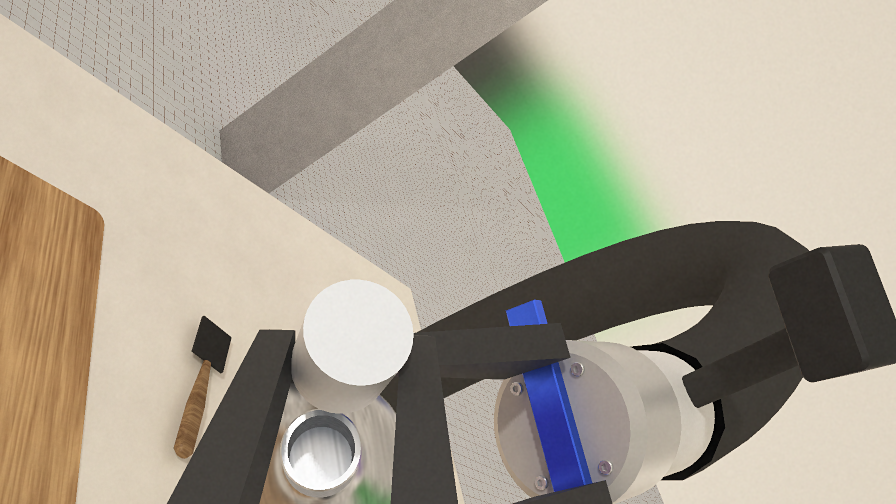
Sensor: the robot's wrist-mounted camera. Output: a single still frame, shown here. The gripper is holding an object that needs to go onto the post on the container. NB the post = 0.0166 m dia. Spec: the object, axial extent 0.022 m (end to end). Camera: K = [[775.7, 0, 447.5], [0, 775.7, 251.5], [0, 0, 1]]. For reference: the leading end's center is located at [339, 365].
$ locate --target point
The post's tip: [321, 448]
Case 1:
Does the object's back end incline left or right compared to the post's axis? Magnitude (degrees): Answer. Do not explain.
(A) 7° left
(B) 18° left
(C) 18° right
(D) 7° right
D

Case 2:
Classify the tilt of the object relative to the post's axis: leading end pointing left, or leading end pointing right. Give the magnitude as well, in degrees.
7° left

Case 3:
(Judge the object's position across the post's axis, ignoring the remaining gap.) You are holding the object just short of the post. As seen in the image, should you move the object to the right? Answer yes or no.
No

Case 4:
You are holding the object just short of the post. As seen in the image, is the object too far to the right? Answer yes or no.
Yes

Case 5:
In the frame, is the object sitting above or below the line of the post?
Above

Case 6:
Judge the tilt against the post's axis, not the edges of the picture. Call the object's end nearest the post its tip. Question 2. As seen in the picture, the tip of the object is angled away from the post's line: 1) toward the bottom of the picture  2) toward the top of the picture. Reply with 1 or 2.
1

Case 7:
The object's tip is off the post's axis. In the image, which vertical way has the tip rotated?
Down

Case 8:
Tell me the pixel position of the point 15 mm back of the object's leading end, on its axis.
[353, 342]

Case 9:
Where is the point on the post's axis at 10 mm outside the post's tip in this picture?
[322, 441]

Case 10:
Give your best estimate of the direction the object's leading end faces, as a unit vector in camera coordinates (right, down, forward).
[-0.28, 0.41, 0.86]

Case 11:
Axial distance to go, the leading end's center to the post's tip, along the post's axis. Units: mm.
Unclear from nearly end-on: about 0 to 12 mm. A side view would settle it.

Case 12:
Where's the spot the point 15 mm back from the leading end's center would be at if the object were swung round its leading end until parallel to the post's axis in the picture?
[342, 346]

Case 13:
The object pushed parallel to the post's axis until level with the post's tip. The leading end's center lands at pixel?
[339, 370]
